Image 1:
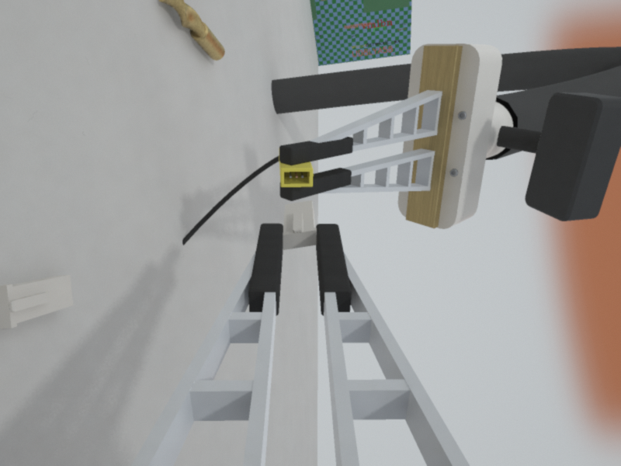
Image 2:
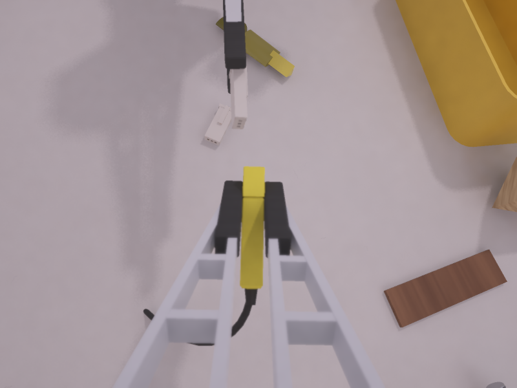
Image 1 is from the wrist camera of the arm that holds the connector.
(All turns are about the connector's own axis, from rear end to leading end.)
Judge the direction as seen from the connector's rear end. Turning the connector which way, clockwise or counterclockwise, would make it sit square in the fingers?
clockwise
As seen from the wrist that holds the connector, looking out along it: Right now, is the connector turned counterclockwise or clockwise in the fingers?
counterclockwise
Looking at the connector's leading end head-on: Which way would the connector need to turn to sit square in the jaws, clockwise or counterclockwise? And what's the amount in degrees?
10 deg counterclockwise
